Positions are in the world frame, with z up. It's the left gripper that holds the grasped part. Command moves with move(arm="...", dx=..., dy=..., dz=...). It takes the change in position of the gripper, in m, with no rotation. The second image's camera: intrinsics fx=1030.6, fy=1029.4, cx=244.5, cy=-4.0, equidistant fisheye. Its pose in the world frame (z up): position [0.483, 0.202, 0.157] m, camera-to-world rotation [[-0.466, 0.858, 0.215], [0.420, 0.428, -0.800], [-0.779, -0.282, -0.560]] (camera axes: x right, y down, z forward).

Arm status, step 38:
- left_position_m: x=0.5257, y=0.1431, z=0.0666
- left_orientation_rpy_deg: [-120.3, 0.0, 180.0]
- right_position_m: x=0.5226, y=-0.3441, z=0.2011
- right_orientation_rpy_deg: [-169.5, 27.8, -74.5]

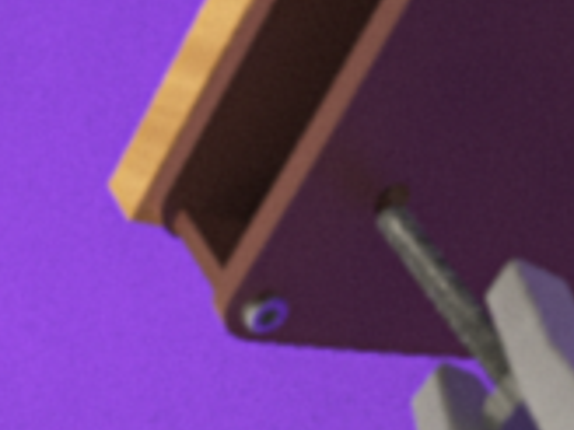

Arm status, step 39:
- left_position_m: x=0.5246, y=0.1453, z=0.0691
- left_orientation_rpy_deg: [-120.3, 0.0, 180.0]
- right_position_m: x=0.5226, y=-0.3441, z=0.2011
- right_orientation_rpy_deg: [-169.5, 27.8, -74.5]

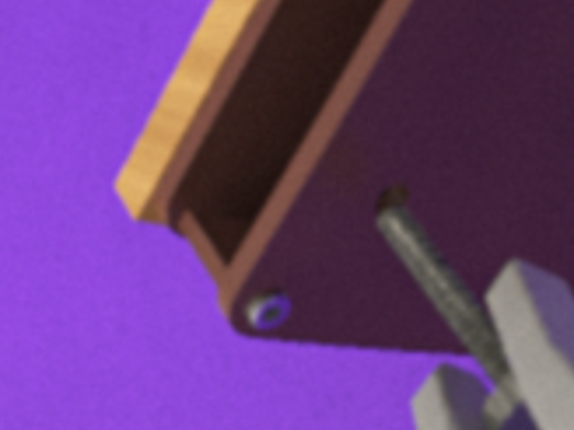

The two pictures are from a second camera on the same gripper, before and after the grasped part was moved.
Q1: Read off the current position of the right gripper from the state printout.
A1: x=0.5226, y=-0.3441, z=0.2011

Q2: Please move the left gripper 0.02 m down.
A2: move(arm="left", dx=0.0000, dy=0.0000, dz=-0.0200)
